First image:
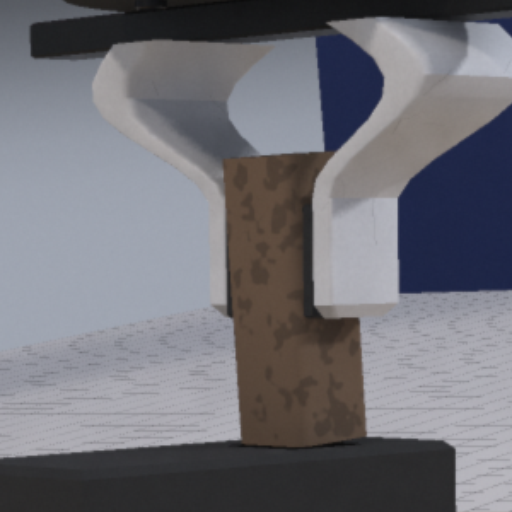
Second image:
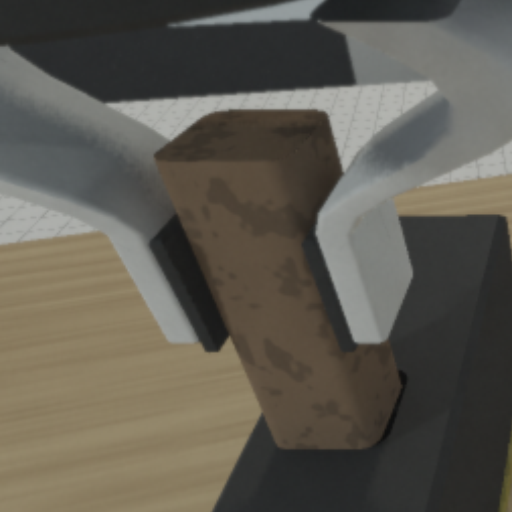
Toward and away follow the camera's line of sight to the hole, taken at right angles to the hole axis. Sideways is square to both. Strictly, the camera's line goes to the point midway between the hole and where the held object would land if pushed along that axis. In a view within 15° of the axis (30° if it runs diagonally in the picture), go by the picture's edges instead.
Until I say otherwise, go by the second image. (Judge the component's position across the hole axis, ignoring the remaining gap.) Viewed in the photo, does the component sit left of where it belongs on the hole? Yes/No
Yes
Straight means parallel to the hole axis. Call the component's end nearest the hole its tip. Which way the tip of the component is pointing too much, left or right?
It points too much to the left.
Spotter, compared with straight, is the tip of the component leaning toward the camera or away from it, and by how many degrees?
Toward the camera, 4°
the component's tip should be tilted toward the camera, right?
no
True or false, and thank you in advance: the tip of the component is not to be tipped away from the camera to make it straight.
False
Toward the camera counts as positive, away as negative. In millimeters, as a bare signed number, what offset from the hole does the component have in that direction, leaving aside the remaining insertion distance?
1.7
